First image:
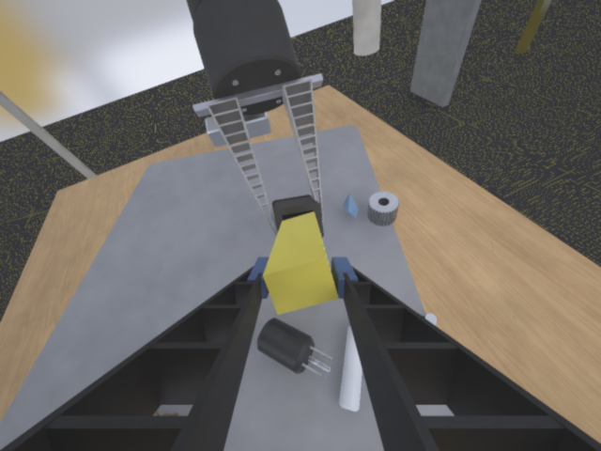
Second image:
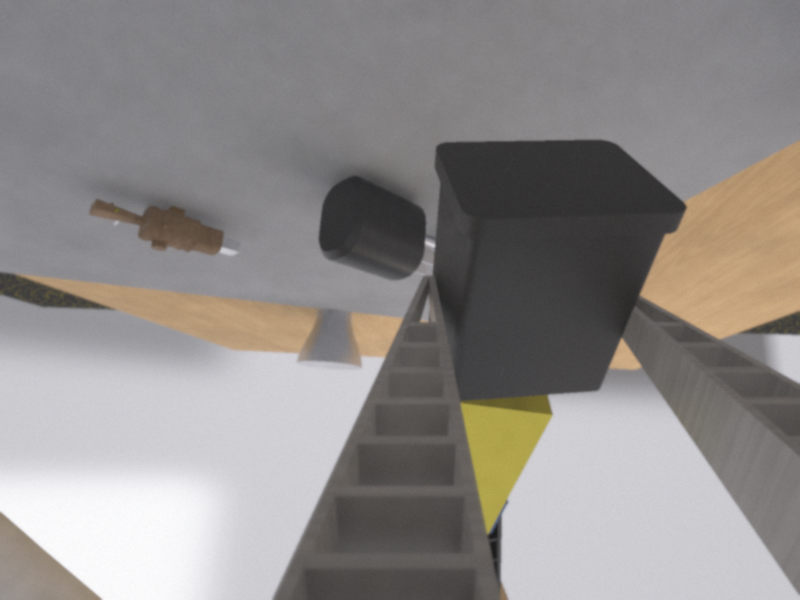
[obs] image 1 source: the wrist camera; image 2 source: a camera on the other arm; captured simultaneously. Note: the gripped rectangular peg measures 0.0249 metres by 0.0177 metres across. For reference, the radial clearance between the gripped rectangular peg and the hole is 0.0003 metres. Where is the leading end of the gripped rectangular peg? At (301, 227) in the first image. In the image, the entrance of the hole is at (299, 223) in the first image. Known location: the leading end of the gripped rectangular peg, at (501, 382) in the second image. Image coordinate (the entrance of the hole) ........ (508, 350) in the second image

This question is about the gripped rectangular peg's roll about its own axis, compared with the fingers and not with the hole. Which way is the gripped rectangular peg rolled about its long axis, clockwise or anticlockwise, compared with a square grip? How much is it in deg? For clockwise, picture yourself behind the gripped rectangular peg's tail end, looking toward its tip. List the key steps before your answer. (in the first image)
Across its tip, its midline runs from (285, 232) to (317, 222)
Square in the fingers, that would run from (284, 227) to (318, 227)
So it's rolled about 17° anticlockwise
=> Anticlockwise, 17°
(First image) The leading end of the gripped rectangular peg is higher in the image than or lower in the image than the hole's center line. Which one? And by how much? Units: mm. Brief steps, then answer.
Tip at (301, 227), hole at (299, 223)
Gap along the axis ≈ 12.3 mm
Pushed straight in, it lands at (299, 223)
Its miss has a component of 0.1 px toward the bottom of the picture
Scale that way ≈ 1.21 px/mm
Offset = 0.1 / 1.21 = 0.1 mm
=> Lower, 0.1 mm
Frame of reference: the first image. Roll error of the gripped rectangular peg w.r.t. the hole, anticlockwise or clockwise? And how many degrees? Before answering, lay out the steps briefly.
Across its tip, its midline runs from (285, 232) to (317, 222)
Matched to the hole, that would run from (285, 229) to (317, 225)
So it's rolled about 8° anticlockwise
=> Anticlockwise, 8°
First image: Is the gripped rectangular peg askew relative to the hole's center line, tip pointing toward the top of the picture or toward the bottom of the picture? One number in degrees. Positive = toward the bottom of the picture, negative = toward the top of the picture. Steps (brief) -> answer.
Tip at (301, 227)
50 mm back along its center line: (301, 251)
If it were straight, that would be at (312, 248)
The difference has a component of 2.3 px toward the bottom of the picture
At about 1.75 px/mm, that's 2.3 / 1.75 = 1.3 mm
Its tail end leans asin(1.3 / 50) = 1° that way, so its tip points toward the top of the picture
=> -1
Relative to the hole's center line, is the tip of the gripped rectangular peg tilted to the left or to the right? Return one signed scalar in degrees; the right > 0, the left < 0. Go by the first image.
7
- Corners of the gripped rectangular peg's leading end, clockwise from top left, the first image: (282, 221), (314, 211), (320, 233), (289, 242)
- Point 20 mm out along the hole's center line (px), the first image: (302, 229)
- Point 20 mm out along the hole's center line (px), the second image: (497, 401)
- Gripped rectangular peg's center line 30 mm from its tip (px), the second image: (473, 448)
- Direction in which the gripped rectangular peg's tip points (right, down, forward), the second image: [0.15, -0.77, -0.62]
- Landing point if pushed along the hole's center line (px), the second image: (508, 349)
